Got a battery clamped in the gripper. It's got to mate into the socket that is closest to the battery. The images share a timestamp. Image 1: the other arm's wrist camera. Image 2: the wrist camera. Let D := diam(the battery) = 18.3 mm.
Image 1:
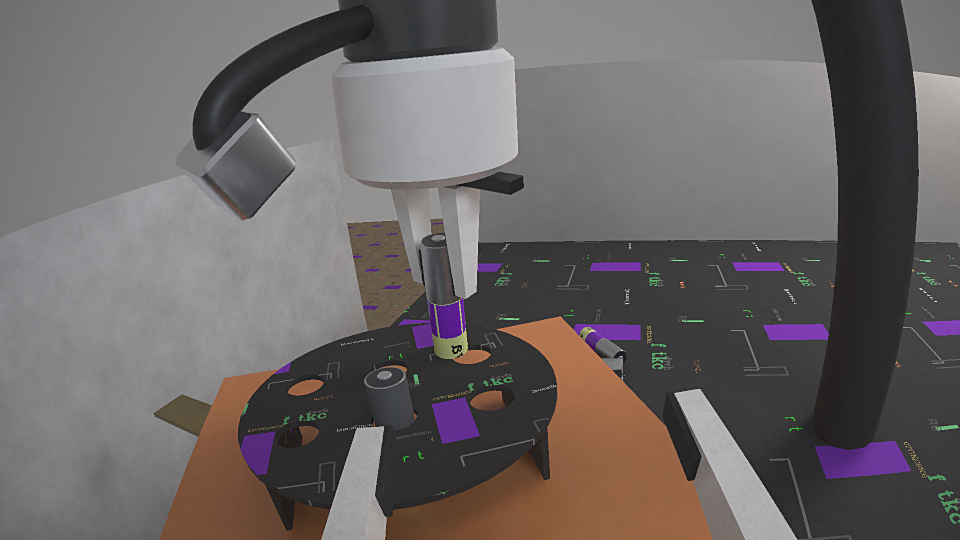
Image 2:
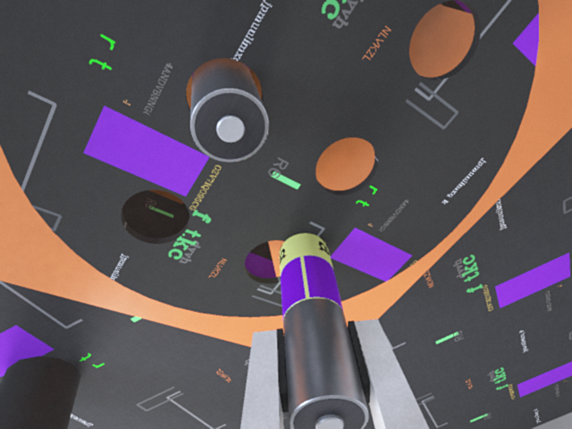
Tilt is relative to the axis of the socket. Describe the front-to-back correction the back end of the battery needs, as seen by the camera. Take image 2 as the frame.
Leaning away from the camera
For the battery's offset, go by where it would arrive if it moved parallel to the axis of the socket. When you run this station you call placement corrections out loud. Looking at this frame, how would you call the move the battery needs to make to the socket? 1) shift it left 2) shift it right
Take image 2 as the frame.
1
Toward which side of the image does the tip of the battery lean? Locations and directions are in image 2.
Right
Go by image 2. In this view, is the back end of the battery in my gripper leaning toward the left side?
Yes
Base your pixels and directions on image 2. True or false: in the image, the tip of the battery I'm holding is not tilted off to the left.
True
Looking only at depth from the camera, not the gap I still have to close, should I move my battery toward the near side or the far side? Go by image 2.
Toward the far side.
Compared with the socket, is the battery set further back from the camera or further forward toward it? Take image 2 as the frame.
Further forward
